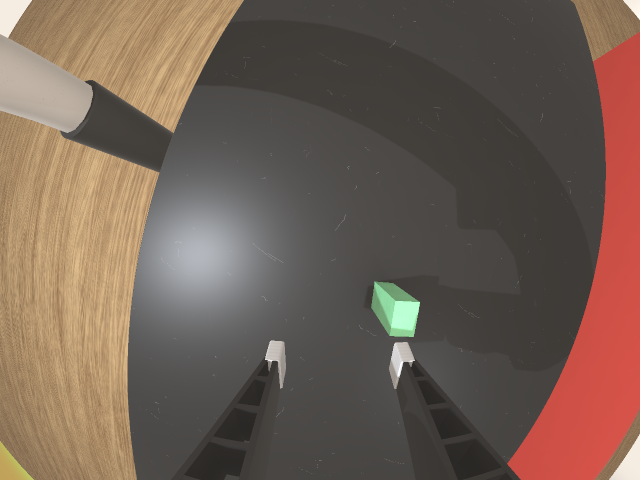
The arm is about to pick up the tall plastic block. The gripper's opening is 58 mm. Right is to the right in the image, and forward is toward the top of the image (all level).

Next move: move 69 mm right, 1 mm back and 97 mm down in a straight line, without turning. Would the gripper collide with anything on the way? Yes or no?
Yes
